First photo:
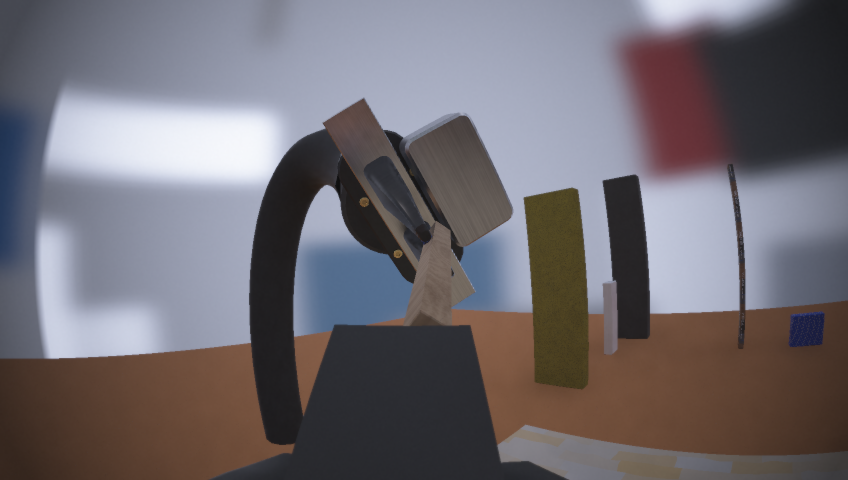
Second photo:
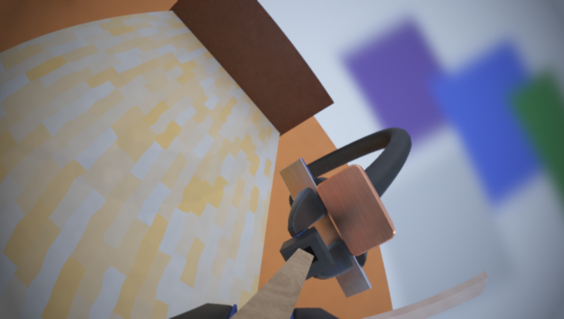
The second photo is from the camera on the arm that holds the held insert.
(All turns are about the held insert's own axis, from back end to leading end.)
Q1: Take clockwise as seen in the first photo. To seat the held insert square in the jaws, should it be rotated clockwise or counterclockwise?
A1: Clockwise

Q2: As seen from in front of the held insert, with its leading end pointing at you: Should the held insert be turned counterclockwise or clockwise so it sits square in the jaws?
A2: Clockwise

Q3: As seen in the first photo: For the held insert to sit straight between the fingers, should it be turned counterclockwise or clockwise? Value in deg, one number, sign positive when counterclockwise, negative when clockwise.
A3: -28
